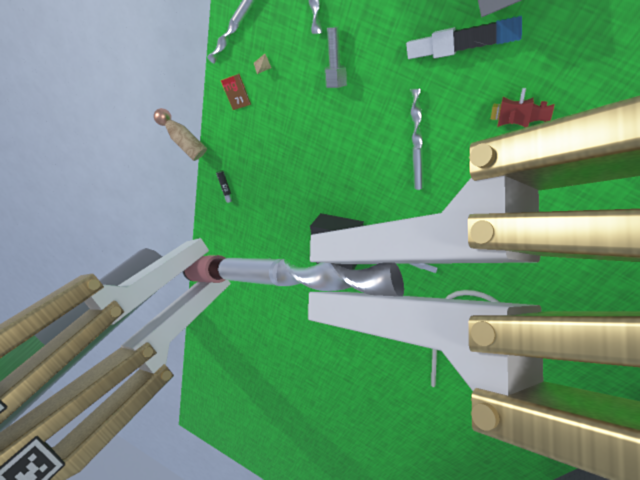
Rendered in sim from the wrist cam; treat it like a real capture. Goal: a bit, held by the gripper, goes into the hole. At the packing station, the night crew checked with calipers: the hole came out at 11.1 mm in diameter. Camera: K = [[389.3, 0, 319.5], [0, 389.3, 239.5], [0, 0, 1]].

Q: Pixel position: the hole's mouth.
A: [218, 269]
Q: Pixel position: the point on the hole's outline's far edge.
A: [228, 269]
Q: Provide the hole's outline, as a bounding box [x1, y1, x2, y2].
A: [208, 258, 228, 279]
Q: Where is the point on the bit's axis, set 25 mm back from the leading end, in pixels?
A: [254, 270]
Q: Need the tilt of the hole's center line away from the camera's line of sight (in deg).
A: 26
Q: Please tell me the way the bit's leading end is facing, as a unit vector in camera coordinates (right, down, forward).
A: [-0.63, 0.03, 0.77]
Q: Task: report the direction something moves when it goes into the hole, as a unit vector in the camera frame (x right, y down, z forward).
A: [-0.65, 0.05, 0.76]
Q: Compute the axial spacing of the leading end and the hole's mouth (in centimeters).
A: 1.7
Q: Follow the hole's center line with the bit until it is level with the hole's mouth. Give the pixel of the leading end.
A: [211, 268]
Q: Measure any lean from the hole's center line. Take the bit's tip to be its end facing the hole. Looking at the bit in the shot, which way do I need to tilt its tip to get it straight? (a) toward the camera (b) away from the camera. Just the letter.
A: a
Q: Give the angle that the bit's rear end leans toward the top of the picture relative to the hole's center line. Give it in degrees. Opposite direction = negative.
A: -2
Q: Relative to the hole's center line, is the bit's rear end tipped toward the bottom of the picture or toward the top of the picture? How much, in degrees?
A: 2 degrees down
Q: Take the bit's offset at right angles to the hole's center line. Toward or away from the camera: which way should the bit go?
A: Away from the camera
